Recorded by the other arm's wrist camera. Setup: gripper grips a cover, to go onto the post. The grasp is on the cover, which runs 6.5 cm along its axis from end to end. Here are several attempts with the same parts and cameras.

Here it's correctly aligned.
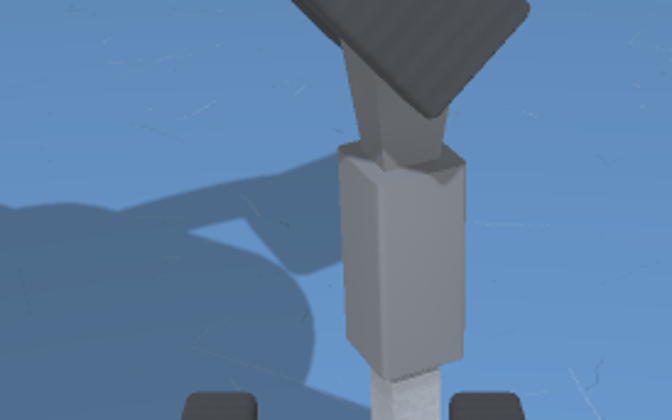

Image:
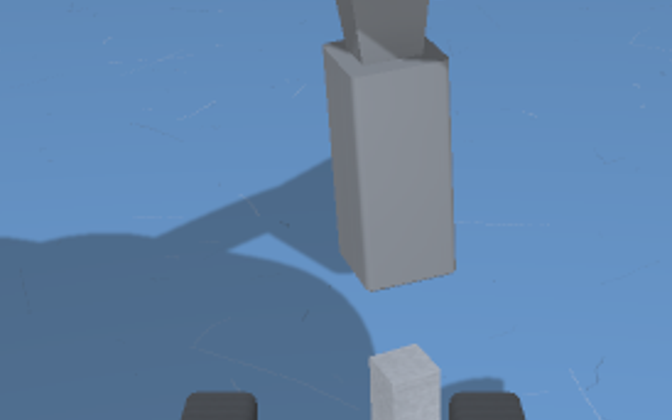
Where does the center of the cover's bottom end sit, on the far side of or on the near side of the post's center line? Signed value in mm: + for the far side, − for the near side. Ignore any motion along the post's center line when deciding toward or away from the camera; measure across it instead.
1.2
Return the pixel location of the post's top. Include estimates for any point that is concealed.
(404, 363)
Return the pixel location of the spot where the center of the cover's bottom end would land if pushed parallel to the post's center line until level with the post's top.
(398, 357)
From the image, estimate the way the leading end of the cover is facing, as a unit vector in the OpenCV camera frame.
[0.07, 0.82, 0.57]

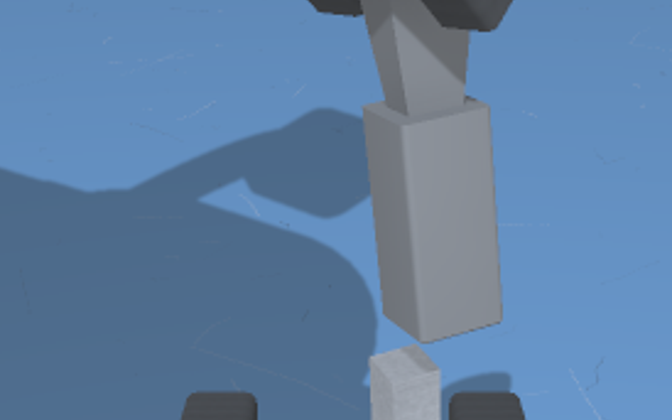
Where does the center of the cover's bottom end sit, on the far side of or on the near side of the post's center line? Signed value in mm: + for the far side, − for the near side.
-0.5
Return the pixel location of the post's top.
(404, 363)
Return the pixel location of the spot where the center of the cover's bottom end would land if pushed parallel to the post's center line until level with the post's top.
(442, 365)
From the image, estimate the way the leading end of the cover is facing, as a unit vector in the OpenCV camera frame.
[0.10, 0.89, 0.45]

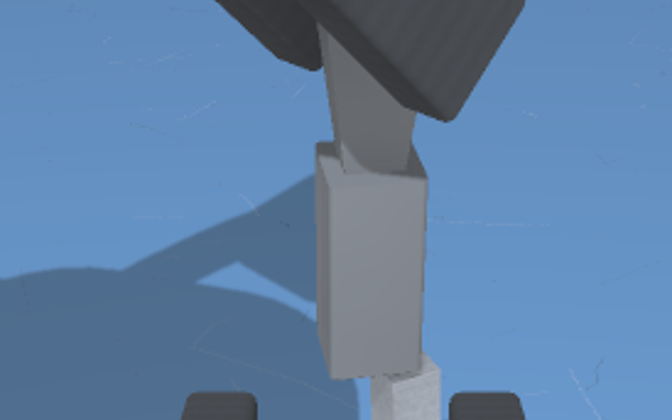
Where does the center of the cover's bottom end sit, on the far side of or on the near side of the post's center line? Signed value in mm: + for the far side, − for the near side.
0.4
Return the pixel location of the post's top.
(404, 363)
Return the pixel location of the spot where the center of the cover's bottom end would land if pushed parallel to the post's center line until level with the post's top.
(368, 362)
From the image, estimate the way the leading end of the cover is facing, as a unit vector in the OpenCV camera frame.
[0.00, 0.79, 0.61]

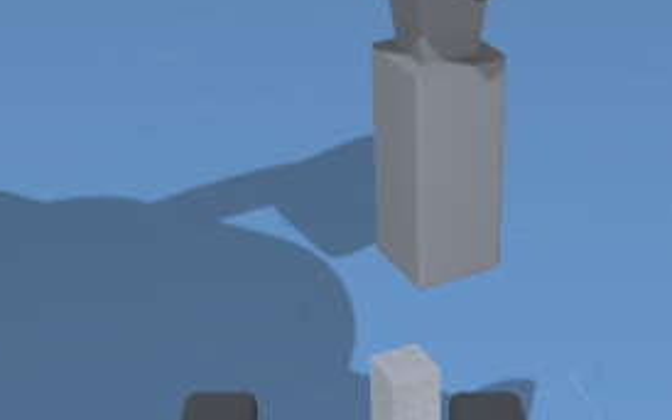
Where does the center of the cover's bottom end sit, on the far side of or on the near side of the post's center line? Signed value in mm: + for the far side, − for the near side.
2.4
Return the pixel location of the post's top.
(404, 363)
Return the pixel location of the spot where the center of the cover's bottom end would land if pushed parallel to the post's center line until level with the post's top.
(437, 350)
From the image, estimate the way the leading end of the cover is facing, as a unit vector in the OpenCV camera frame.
[0.04, 0.80, 0.59]

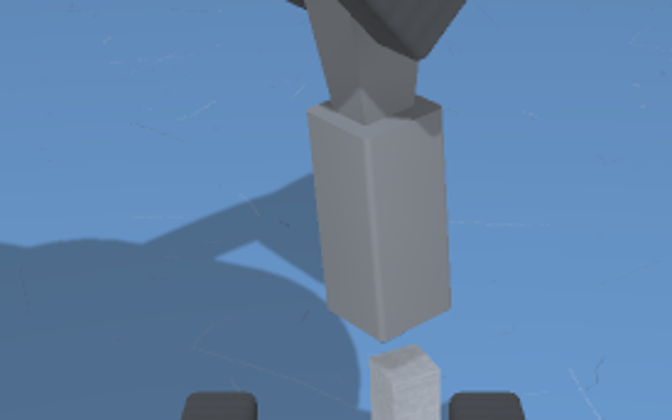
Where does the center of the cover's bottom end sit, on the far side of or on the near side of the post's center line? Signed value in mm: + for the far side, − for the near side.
0.4
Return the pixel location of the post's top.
(404, 363)
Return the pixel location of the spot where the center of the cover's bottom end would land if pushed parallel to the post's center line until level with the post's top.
(390, 361)
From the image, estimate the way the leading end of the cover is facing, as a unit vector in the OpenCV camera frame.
[0.08, 0.81, 0.59]

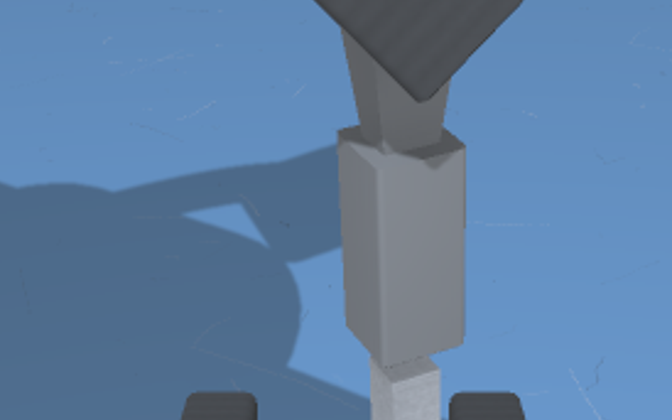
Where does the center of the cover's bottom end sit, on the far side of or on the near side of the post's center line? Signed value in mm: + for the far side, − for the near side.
-0.1
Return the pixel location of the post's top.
(404, 363)
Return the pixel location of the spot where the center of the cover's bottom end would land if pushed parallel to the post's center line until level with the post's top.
(404, 363)
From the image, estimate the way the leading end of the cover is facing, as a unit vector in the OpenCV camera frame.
[0.04, 0.80, 0.60]

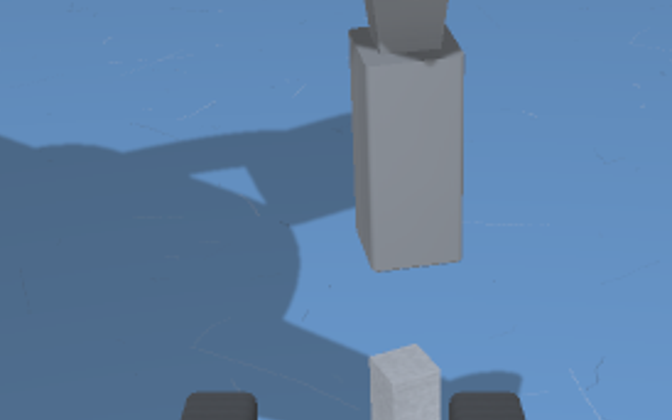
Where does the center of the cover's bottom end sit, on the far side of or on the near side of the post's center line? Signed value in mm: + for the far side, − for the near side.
6.5
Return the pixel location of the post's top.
(404, 363)
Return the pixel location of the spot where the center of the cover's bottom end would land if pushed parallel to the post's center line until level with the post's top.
(409, 330)
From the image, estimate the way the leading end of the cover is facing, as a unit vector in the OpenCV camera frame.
[0.04, 0.80, 0.59]
